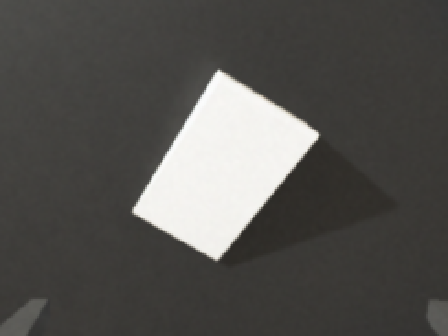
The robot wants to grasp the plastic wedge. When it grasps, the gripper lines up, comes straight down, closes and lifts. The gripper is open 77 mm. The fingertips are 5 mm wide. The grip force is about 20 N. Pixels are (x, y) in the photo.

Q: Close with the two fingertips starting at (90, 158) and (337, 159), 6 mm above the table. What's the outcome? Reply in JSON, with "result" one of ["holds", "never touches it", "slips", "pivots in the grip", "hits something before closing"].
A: {"result": "holds"}
